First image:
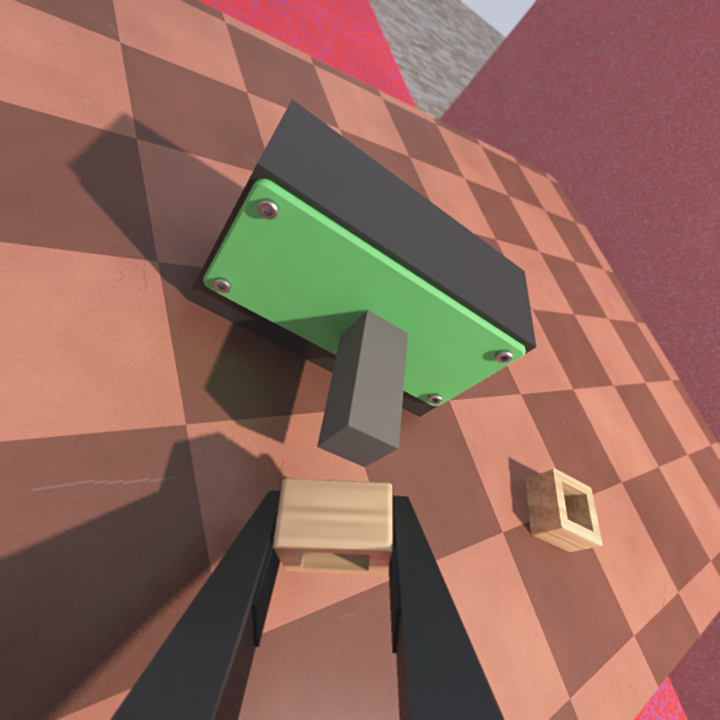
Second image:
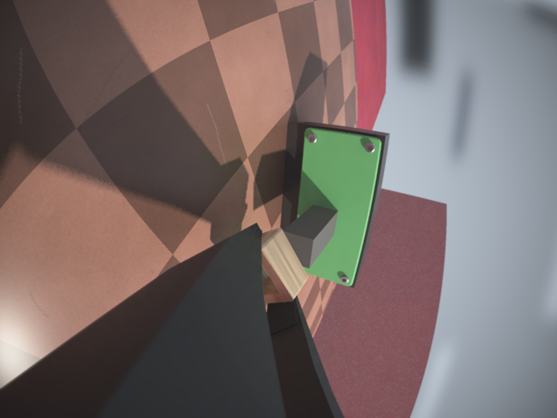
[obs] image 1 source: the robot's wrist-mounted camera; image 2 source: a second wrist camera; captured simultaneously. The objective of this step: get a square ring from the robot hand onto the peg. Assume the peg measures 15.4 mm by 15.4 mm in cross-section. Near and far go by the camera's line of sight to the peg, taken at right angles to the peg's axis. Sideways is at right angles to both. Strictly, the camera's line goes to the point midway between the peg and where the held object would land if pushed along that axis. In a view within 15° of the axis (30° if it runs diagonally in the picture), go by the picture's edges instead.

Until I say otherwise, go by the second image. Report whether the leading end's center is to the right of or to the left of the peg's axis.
left

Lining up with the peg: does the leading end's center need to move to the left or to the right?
right

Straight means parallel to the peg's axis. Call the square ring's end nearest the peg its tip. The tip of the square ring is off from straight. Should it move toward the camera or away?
away

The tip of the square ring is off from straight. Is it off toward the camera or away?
toward

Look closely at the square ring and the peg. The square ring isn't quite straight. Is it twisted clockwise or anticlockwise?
anticlockwise
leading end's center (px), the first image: (338, 498)
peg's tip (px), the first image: (356, 447)
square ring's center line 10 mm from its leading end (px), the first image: (335, 540)
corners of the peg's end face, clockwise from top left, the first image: (316, 447), (348, 425), (398, 448), (364, 467)
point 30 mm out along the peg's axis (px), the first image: (338, 570)
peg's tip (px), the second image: (295, 249)
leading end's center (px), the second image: (272, 258)
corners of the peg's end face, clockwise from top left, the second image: (282, 230), (313, 239), (309, 268), (280, 258)
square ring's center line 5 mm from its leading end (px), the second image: (266, 265)
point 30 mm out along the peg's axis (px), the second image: (262, 284)
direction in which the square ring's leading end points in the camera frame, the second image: [0.48, -0.40, 0.78]
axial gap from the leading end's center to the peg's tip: 12 mm
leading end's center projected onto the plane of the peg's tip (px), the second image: (285, 246)
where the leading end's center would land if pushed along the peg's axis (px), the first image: (345, 454)

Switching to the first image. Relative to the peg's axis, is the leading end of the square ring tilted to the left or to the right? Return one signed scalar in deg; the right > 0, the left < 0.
-5

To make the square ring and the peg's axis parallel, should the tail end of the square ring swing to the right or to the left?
left
